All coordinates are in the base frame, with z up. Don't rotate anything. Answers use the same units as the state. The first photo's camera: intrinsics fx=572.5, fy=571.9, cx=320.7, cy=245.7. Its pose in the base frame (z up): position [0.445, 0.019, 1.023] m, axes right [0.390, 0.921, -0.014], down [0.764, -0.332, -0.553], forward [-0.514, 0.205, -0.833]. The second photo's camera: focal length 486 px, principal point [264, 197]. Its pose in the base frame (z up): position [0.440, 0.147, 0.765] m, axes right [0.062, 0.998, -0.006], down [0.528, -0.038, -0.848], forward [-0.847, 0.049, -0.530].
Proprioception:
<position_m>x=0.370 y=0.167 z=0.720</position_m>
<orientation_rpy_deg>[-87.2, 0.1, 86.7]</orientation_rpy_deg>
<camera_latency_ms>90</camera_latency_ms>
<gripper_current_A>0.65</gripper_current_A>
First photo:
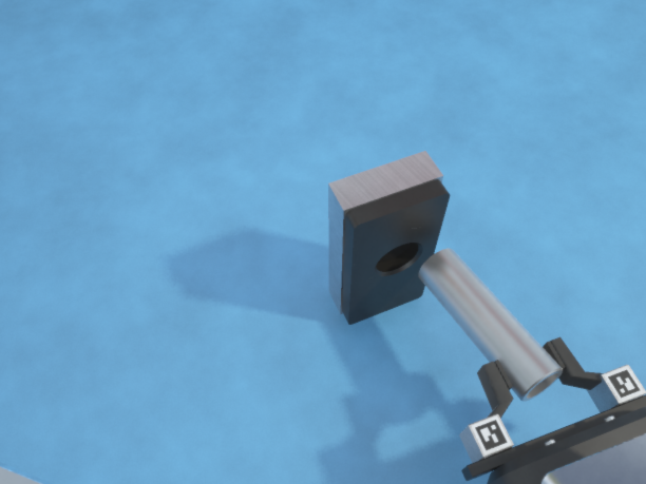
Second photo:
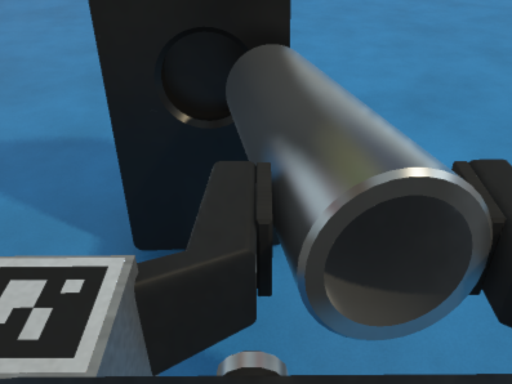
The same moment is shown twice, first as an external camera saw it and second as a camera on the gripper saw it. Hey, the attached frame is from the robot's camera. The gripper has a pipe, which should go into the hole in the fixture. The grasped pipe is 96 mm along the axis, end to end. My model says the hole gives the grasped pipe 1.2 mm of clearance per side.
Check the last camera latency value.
90 ms
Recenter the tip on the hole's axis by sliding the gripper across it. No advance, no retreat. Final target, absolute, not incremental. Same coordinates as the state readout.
x=0.370 y=0.147 z=0.720
